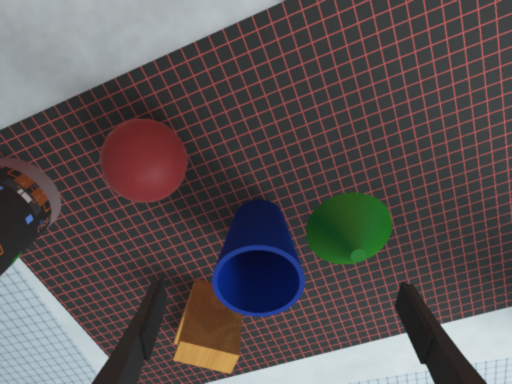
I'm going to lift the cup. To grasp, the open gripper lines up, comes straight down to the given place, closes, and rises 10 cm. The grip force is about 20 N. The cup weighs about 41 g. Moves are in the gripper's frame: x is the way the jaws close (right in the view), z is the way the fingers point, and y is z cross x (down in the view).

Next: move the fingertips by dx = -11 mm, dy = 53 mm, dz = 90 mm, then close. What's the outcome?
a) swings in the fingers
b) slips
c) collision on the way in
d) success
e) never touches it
d
